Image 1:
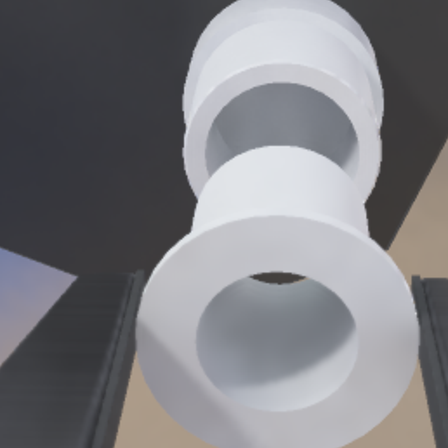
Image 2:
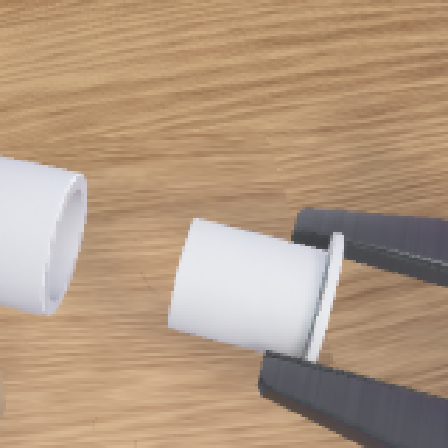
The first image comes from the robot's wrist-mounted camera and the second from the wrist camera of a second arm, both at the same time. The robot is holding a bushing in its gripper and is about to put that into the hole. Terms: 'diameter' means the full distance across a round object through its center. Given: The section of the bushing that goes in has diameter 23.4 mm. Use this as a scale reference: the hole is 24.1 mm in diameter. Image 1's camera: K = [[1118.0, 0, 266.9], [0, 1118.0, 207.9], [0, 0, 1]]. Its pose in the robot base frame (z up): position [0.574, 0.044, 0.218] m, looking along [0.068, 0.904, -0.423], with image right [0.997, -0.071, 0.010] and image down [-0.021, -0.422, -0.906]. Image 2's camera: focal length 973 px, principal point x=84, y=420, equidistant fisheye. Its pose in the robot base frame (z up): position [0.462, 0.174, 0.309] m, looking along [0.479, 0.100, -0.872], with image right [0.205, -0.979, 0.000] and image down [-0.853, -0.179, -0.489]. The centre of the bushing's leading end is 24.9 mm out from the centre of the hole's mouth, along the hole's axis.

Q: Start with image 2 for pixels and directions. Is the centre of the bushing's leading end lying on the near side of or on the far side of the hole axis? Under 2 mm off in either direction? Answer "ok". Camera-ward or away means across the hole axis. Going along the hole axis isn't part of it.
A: ok
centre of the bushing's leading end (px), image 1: x=280, y=225
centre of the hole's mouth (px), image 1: x=282, y=156
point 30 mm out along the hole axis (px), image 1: x=280, y=242
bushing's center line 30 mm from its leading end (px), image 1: x=277, y=342
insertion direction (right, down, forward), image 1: [0.02, -0.42, 0.91]
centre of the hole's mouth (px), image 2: x=66, y=245
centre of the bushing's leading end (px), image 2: x=182, y=273
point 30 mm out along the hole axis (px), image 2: x=206, y=279
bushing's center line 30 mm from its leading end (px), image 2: x=324, y=309
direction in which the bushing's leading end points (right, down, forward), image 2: [-0.96, -0.26, 0.15]
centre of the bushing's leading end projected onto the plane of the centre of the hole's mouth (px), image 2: x=66, y=245
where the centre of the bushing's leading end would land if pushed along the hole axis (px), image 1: x=281, y=155
